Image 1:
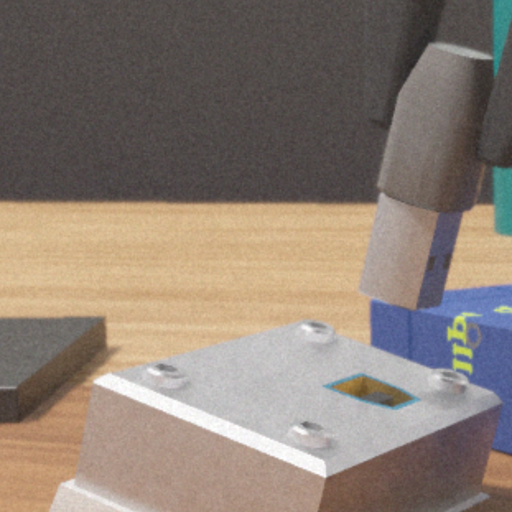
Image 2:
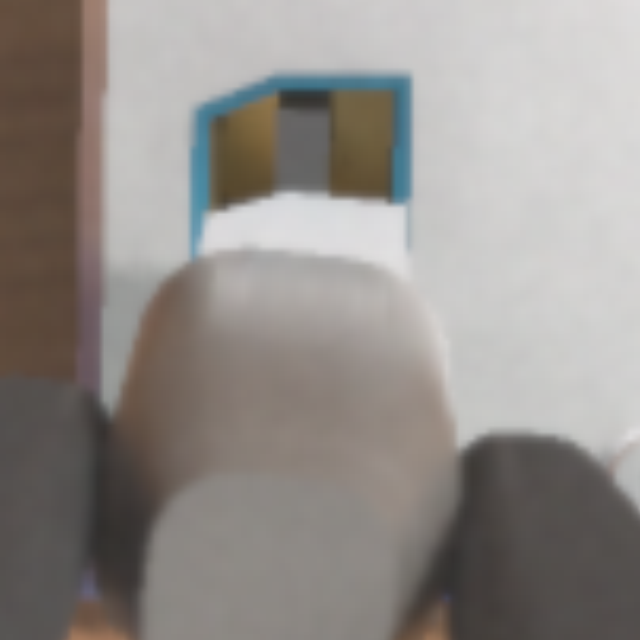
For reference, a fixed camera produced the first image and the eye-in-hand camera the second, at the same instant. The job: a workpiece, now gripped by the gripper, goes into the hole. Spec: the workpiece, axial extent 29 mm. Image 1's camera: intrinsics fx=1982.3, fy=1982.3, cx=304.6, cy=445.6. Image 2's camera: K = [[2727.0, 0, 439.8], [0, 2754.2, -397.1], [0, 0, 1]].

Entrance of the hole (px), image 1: [374, 392]
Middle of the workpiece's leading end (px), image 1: [401, 299]
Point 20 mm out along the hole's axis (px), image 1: [414, 228]
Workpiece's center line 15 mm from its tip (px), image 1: [431, 174]
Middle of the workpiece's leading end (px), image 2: [295, 298]
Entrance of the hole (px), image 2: [300, 191]
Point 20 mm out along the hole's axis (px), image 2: [285, 326]
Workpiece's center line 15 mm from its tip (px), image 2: [284, 427]
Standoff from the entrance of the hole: 11.3 mm
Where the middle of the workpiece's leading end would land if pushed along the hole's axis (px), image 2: [302, 225]
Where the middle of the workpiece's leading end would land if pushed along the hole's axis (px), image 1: [379, 390]
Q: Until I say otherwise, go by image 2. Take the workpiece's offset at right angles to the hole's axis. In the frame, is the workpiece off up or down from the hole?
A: down
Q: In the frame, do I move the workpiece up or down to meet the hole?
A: up
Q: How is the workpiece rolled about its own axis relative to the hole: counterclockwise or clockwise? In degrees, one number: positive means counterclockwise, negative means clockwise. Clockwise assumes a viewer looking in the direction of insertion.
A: -6
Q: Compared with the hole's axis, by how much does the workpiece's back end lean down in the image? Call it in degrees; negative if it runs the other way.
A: 0
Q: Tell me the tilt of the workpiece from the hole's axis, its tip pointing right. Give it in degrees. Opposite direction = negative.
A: 0
